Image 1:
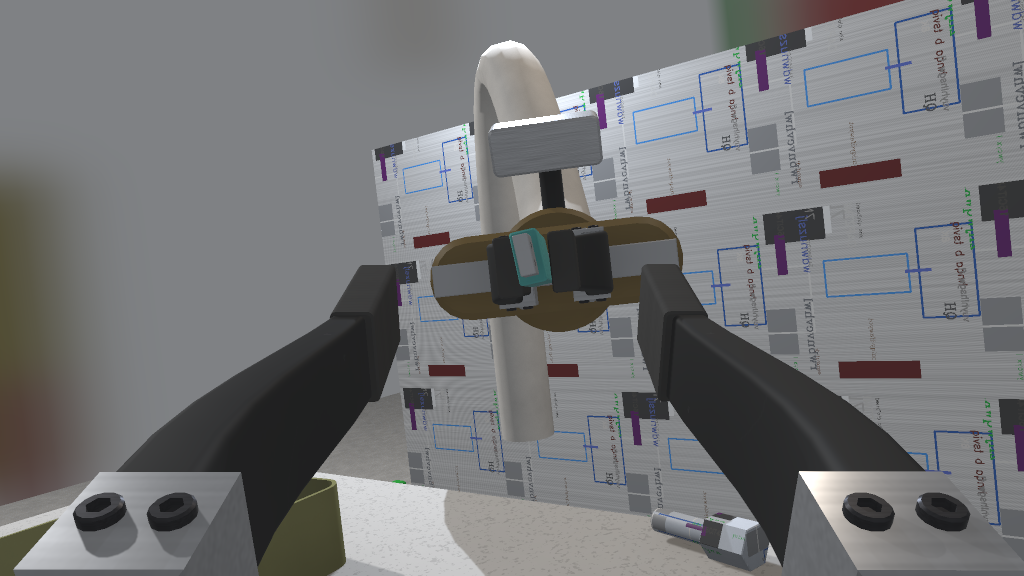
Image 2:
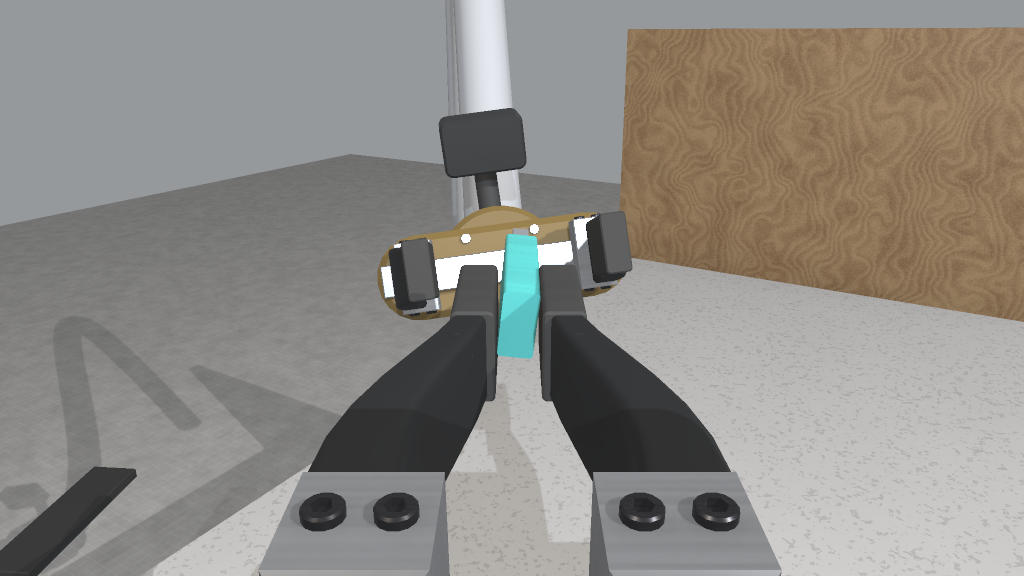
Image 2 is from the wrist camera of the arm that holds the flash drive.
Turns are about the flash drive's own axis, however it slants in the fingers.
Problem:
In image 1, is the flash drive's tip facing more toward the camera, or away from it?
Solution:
Toward

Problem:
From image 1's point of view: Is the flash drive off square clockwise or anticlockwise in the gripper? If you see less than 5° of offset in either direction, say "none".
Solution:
Anticlockwise

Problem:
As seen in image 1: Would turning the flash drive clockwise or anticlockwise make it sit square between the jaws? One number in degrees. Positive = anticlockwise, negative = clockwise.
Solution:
-6.4
